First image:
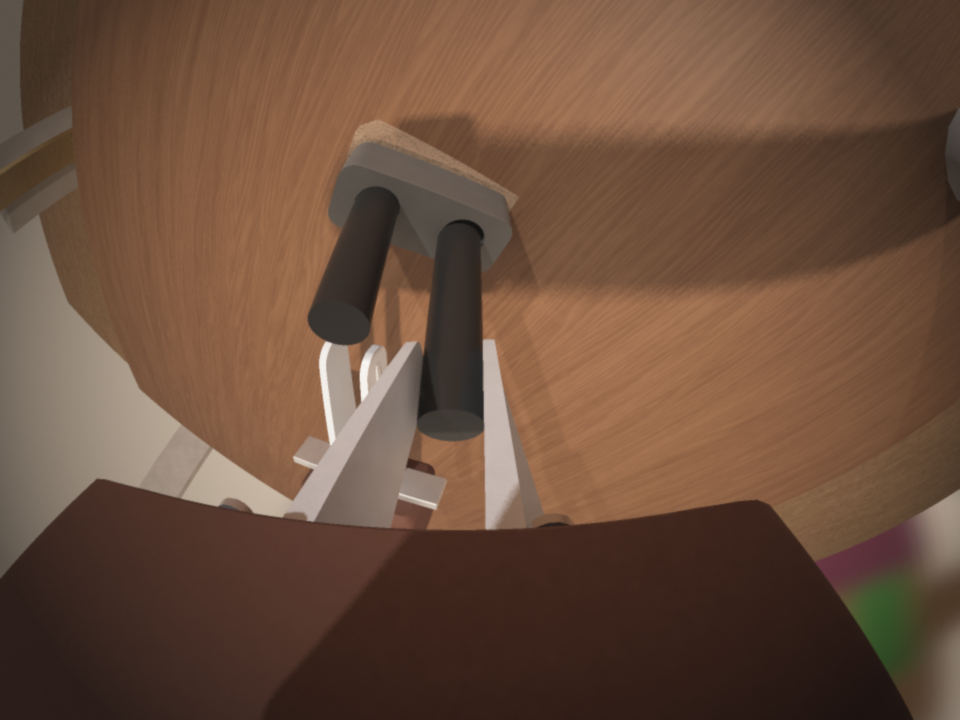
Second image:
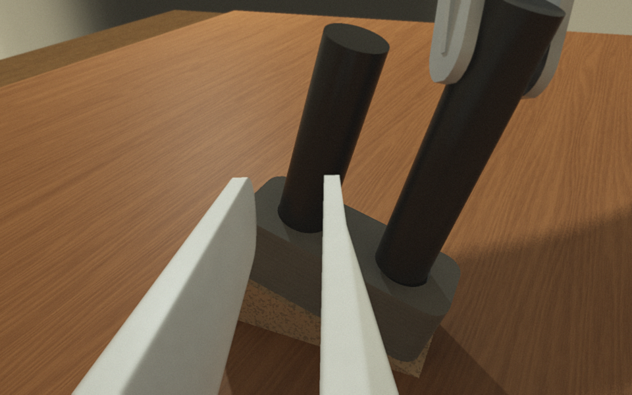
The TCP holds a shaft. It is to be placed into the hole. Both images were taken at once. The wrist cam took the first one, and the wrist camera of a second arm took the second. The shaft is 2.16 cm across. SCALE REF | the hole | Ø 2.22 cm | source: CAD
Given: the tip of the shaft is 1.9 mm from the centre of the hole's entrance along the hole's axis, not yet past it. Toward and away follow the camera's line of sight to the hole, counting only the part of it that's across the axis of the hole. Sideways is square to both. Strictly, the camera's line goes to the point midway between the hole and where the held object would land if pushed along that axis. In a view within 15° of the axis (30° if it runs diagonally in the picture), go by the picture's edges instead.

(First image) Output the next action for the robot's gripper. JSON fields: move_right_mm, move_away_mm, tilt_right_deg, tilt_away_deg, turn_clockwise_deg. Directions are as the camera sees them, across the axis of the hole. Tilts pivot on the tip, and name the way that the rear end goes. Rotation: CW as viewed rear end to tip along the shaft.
{"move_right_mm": 1.7, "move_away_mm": -0.9, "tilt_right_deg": 1, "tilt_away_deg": 1, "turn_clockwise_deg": 0}
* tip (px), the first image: [458, 241]
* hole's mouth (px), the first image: [462, 238]
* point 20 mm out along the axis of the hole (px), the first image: [462, 262]
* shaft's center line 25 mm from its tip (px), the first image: [457, 272]
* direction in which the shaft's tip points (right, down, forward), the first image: [-0.01, -0.79, 0.62]
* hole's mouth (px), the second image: [403, 264]
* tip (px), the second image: [401, 262]
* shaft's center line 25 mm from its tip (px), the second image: [424, 214]
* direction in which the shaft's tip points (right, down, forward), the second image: [-0.23, 0.76, 0.61]
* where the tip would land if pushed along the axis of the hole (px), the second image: [400, 265]
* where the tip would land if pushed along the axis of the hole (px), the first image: [458, 239]
